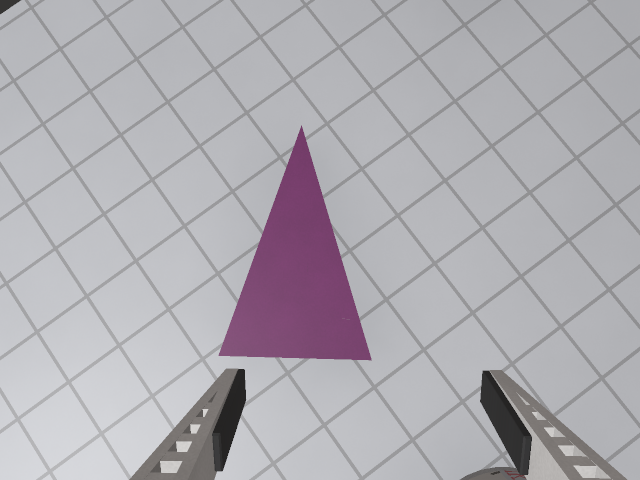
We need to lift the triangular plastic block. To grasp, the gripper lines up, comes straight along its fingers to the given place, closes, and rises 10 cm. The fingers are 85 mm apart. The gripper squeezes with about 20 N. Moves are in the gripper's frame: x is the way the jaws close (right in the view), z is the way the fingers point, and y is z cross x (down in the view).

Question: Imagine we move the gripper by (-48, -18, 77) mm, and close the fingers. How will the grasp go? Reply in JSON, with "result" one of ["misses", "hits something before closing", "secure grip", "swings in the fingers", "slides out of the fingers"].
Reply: {"result": "hits something before closing"}

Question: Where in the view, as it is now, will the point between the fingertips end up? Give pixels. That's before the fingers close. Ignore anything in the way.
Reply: (260, 273)

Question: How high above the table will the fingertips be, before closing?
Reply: 7 mm

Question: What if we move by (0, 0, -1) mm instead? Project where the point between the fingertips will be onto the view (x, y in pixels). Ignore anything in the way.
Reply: (362, 386)

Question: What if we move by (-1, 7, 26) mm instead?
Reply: (356, 368)

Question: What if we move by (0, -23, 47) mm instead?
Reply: (356, 283)

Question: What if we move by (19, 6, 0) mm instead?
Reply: (415, 399)

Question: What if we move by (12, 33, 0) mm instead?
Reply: (393, 465)

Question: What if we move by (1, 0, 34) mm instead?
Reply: (359, 343)

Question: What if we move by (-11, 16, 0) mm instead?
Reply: (331, 424)
